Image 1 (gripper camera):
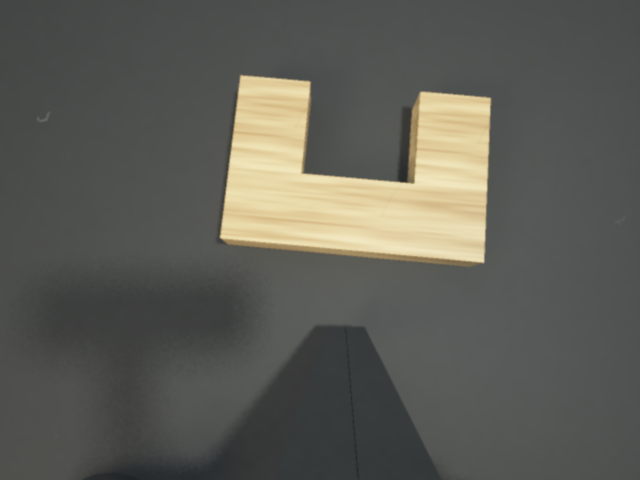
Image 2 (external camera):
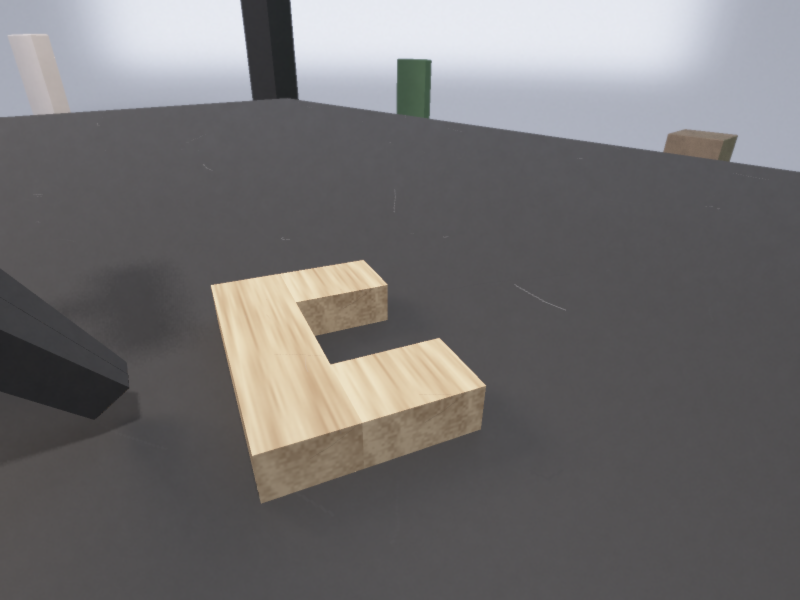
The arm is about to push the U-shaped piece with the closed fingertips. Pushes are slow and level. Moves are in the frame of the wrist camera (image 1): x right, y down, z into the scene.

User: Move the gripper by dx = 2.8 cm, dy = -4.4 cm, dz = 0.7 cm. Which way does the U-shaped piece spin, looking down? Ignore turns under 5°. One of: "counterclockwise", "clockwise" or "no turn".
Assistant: counterclockwise

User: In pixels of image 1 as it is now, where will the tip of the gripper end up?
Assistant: (421, 214)

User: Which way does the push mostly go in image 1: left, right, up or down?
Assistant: up

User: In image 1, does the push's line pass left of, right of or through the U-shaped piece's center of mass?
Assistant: Right of it
